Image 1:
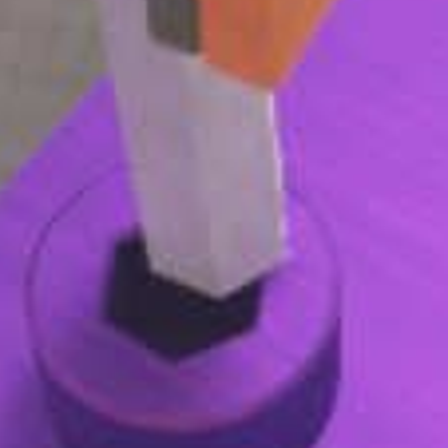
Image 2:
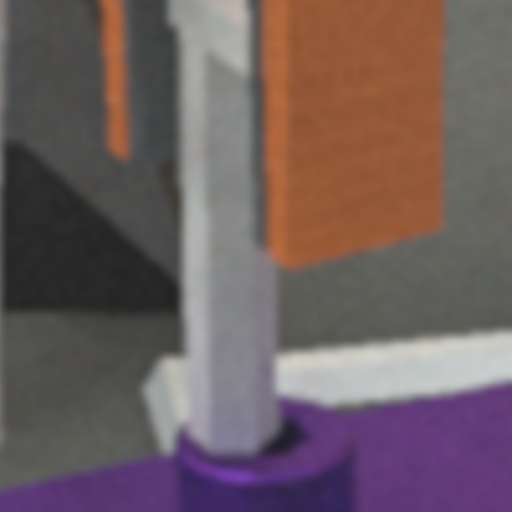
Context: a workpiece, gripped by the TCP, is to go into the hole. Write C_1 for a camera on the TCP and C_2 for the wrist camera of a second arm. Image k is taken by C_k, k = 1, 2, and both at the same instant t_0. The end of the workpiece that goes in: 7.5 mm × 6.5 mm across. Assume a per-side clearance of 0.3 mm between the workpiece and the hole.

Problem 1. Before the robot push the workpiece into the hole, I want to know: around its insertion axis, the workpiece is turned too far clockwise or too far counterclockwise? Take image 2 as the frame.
Too far counterclockwise
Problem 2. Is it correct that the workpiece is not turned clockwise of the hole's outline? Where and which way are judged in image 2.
Yes
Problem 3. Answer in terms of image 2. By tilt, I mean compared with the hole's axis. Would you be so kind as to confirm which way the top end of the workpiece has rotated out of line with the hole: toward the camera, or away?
Toward
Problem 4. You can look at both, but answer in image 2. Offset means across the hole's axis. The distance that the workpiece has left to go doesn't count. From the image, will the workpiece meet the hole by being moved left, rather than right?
No
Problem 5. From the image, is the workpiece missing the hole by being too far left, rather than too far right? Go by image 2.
Yes
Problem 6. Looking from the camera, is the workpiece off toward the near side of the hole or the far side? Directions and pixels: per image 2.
Near side
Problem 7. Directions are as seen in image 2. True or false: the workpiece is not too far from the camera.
True
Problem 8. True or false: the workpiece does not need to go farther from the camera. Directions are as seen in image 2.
False
